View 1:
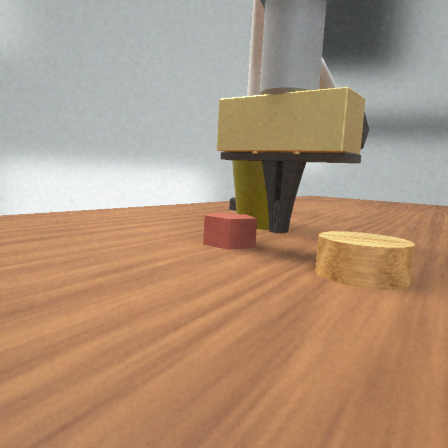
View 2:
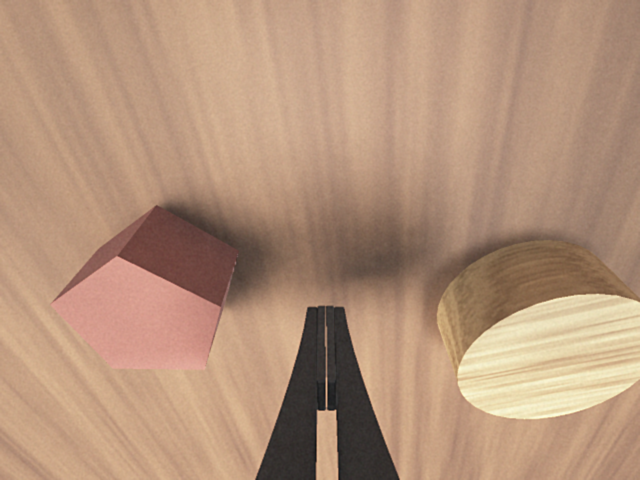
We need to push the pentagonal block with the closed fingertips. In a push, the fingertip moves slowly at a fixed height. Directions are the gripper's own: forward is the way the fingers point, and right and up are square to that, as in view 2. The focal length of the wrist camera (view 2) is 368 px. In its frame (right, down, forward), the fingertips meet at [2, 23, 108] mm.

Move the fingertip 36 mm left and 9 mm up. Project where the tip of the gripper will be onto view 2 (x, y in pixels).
[196, 298]

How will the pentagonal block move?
It slides, and turns counterclockwise by about 20° (seen from above).

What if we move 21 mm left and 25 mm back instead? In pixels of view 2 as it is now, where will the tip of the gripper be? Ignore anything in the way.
[237, 397]
